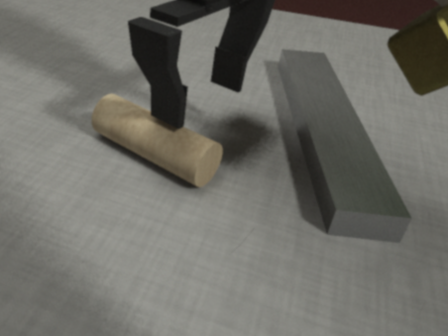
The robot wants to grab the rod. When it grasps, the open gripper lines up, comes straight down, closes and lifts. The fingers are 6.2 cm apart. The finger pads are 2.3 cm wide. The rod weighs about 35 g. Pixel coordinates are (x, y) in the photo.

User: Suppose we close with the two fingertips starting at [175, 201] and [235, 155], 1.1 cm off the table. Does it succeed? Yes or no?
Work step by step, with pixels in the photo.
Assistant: Way in: clear.
The fingers overlap it by 1.8 cm from their tips.
Width at the pads: 2.9 cm
Once gripped, the pads press on it head-on.
Weight: about 35 g
Center of mass: [153, 137], 4.2 cm horizontally from the middle of where it's gripped
The pads can hold that.
Answer: Yes
